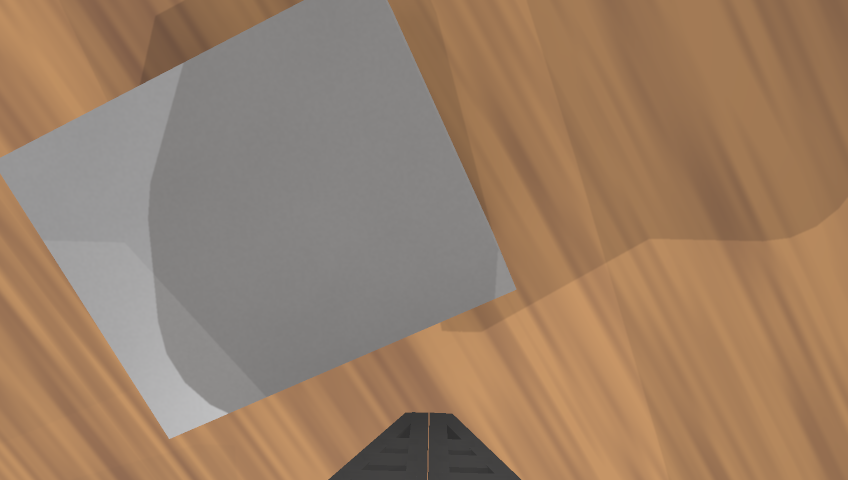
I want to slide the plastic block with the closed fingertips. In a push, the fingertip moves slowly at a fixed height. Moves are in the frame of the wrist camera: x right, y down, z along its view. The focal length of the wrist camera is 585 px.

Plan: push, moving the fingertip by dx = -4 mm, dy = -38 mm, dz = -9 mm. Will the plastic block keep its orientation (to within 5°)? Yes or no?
No
